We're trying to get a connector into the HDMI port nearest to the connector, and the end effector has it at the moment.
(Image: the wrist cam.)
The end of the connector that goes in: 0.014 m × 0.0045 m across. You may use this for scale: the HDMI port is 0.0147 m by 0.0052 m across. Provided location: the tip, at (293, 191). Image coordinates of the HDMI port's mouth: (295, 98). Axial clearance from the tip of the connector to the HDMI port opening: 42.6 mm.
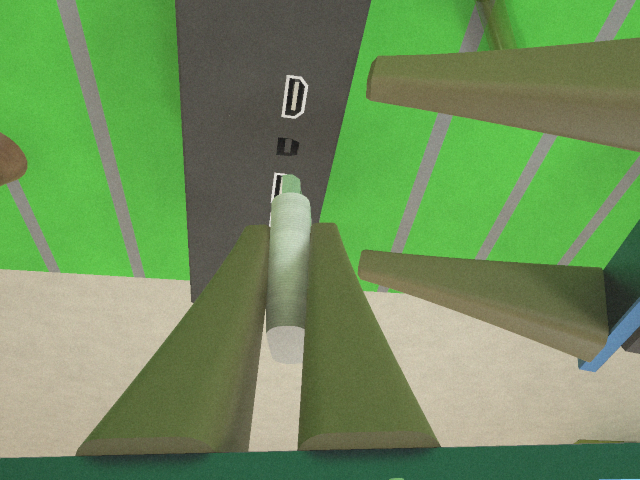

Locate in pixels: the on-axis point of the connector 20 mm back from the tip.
(291, 250)

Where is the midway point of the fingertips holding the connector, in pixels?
(291, 237)

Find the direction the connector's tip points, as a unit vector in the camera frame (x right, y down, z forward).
[-0.01, -0.80, 0.60]

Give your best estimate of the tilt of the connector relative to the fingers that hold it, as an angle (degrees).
24

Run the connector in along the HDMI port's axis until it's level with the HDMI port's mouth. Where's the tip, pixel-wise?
(297, 96)

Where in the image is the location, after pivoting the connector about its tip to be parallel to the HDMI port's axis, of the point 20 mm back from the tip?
(290, 248)

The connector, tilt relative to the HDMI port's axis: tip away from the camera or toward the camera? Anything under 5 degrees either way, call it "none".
none

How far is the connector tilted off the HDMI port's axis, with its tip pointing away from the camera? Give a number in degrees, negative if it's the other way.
-2

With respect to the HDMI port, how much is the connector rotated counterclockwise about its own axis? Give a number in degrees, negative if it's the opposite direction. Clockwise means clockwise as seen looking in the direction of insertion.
+11

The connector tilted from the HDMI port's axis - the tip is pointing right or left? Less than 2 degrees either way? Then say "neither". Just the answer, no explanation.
neither
